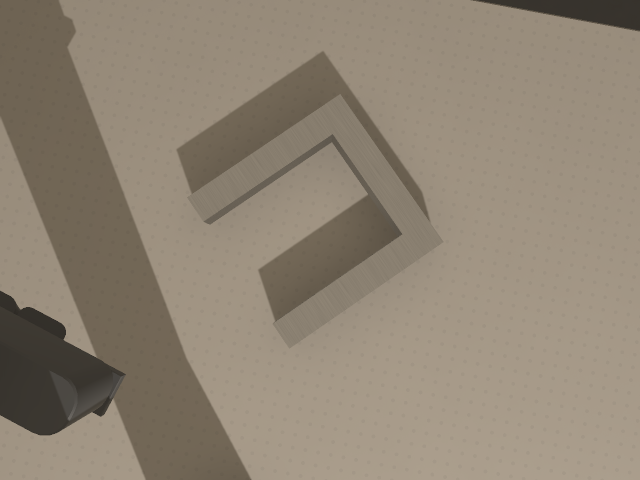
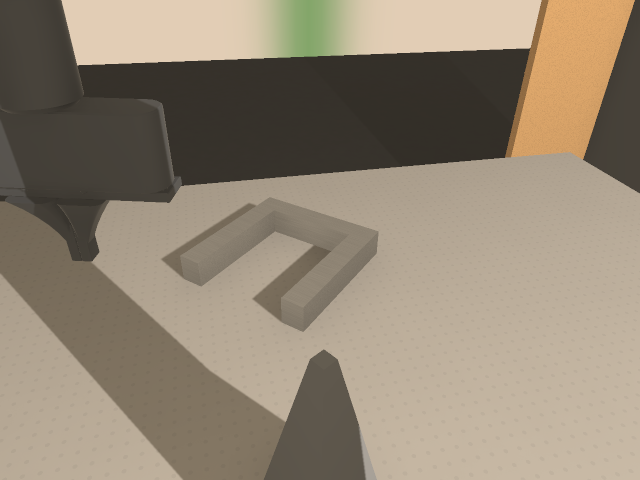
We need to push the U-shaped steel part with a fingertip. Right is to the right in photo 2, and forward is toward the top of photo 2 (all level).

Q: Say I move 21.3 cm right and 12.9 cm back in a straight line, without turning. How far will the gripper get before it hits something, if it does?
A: About 16.9 cm
